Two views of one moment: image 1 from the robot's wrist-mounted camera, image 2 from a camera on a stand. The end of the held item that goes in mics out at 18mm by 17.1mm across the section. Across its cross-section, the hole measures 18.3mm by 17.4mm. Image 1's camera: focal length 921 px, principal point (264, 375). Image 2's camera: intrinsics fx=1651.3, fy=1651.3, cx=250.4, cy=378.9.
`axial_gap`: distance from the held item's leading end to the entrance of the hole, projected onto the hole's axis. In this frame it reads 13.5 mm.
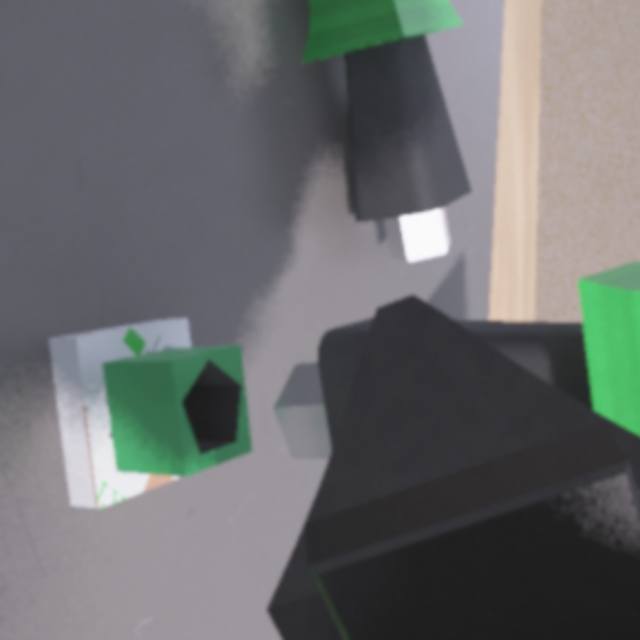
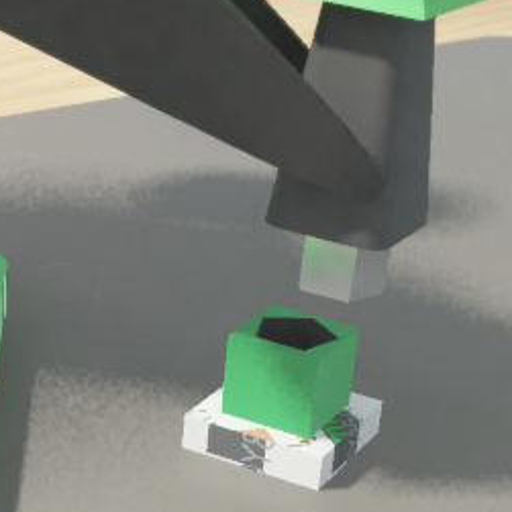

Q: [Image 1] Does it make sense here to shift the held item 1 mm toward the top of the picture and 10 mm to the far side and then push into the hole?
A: Not yet. That move goes the wrong way. Swing the held item's back end 3° toward the bottom of the picture, pivoting on its leading end. Shift the held item 1 mm toward the top of the picture and 10 mm to the near side. Then push it straight in.
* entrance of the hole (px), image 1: (214, 408)
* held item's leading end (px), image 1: (301, 412)
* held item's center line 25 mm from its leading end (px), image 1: (419, 406)
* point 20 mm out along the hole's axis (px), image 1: (301, 409)
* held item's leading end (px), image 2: (337, 287)
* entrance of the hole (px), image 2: (294, 332)
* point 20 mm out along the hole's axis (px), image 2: (305, 243)
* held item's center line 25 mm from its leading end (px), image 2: (355, 169)
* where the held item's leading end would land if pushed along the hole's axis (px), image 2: (329, 347)
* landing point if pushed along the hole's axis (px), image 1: (244, 412)
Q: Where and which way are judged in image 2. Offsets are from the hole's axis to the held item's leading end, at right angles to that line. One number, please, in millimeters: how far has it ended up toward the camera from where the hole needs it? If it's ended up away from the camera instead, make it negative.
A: +6 mm
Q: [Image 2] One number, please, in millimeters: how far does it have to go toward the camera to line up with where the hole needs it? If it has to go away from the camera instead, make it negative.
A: -6 mm
